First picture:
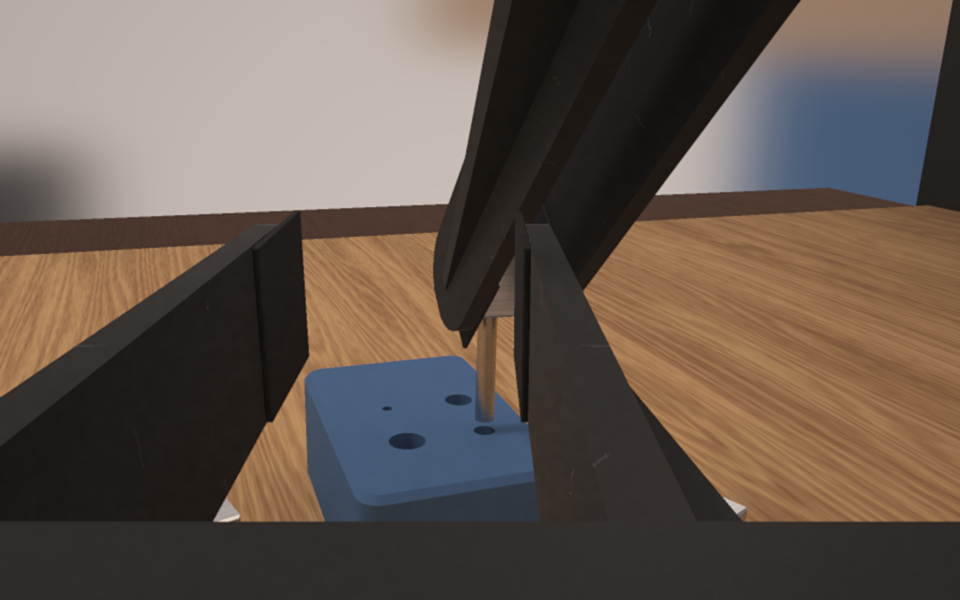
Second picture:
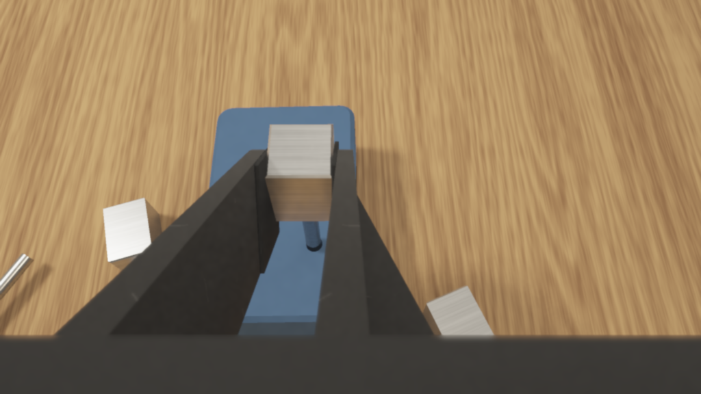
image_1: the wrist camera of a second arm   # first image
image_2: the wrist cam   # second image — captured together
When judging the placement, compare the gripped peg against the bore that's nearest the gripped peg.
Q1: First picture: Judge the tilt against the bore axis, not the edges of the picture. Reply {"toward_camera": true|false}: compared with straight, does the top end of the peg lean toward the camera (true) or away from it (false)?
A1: {"toward_camera": false}
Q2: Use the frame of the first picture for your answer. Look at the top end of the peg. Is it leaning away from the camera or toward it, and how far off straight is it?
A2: Away from the camera, 5 degrees
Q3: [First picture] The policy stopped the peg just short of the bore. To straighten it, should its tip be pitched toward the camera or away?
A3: Its tip should be pitched away from the camera.
